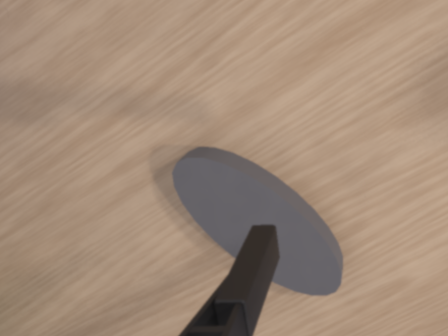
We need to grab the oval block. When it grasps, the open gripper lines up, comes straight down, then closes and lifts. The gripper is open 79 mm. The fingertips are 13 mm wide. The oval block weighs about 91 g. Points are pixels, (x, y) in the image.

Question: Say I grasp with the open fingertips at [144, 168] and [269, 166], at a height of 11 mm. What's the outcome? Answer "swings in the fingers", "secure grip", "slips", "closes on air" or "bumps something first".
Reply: slips
